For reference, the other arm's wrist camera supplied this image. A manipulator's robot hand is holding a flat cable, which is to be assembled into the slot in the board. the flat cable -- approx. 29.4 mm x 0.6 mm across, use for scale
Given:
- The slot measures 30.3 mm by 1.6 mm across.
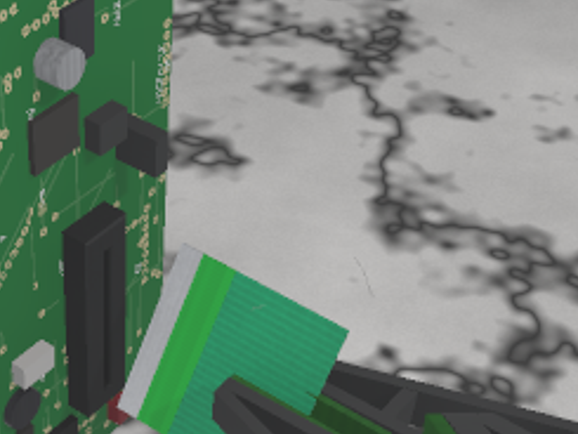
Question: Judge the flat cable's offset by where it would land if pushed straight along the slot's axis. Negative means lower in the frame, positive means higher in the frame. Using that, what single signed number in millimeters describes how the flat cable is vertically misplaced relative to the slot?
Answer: +2.6 mm
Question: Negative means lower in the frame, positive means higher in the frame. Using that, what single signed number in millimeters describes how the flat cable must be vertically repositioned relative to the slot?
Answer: -2.6 mm
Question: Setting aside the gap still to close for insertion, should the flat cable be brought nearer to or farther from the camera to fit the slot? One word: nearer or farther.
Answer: farther
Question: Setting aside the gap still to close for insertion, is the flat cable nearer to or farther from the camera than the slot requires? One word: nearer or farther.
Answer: nearer
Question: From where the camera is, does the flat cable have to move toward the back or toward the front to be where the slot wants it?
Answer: back
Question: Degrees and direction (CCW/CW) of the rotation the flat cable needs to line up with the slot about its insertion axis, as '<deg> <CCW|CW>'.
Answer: 30 CCW
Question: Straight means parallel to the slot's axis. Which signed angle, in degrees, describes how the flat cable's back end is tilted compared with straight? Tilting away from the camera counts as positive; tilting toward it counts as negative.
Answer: +4°
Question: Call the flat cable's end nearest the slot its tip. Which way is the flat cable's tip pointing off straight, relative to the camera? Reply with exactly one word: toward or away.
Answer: toward
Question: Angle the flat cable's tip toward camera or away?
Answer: away
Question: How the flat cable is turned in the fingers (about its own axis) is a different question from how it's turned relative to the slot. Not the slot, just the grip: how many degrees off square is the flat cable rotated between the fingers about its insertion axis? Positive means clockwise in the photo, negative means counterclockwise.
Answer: 30°
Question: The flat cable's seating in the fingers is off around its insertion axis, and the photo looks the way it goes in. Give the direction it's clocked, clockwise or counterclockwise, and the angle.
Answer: clockwise, 30°
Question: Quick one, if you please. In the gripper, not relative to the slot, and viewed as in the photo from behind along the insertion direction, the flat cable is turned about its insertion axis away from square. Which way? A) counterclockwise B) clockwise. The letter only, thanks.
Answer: B
